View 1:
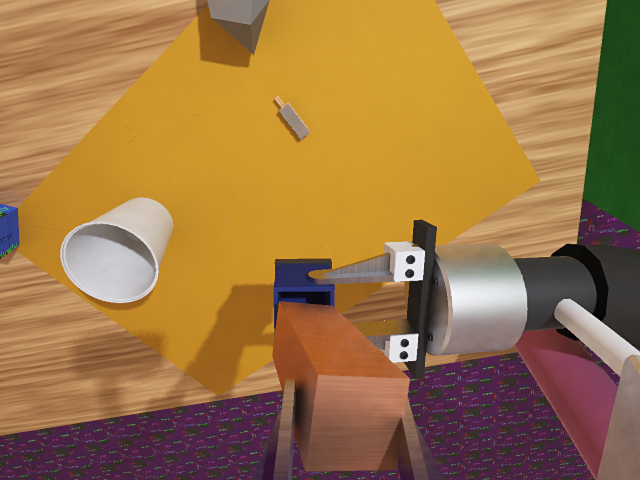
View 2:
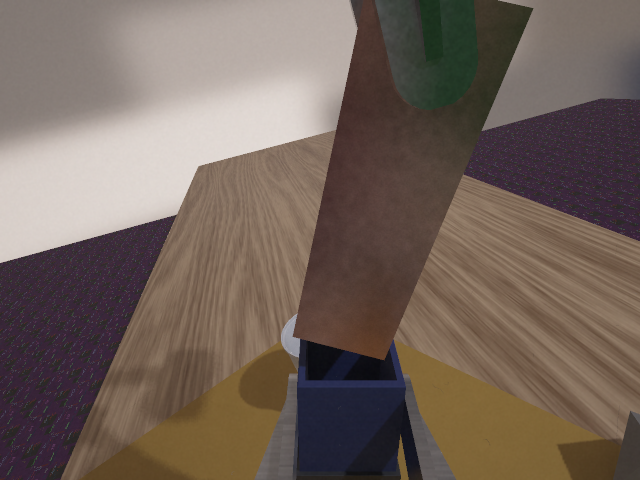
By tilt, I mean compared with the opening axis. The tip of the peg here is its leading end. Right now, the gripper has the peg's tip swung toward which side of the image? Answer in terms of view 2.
Left
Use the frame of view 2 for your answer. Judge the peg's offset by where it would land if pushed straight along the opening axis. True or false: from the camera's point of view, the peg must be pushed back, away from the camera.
False
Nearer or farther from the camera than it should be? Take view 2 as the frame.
farther
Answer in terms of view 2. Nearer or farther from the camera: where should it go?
nearer
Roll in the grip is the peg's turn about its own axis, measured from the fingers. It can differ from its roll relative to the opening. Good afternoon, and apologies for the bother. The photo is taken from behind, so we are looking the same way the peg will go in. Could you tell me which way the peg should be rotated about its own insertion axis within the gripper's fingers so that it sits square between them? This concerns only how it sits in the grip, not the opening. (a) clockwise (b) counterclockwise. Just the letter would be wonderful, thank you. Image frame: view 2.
b
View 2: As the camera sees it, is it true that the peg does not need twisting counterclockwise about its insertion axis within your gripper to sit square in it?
No
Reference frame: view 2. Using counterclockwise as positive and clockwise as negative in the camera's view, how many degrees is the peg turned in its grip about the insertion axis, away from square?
-7°
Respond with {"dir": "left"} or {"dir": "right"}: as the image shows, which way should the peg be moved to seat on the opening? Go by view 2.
{"dir": "right"}
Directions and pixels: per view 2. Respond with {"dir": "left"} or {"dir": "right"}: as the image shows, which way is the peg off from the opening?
{"dir": "left"}
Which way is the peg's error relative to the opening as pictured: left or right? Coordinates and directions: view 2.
Left
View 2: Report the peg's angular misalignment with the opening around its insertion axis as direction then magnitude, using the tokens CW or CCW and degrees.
CW 9
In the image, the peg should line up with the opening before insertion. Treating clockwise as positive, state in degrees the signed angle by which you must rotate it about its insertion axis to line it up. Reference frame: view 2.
-9°
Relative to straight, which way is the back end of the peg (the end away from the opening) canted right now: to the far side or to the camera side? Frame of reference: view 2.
Camera side
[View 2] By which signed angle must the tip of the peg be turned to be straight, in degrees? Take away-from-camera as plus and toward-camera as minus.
-9°
